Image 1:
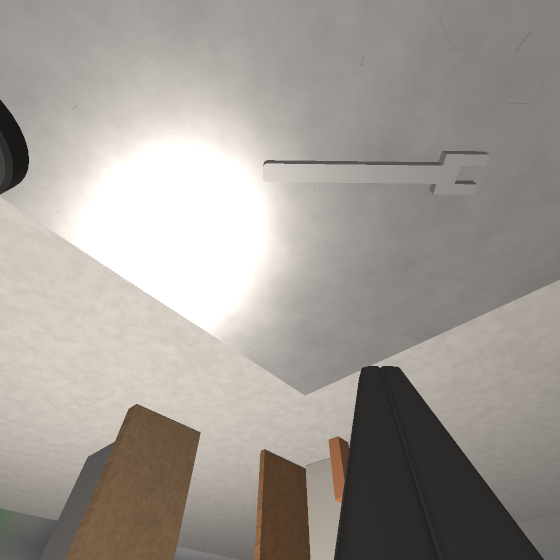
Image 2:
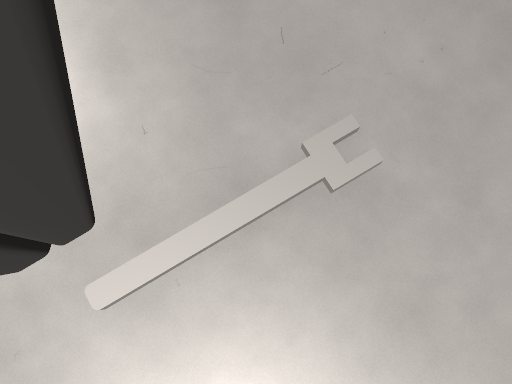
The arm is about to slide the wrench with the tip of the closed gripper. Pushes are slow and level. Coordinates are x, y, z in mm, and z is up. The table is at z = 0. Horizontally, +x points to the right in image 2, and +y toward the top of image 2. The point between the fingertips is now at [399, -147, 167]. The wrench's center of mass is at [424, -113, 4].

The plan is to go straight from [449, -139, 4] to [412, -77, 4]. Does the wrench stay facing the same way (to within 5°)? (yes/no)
no
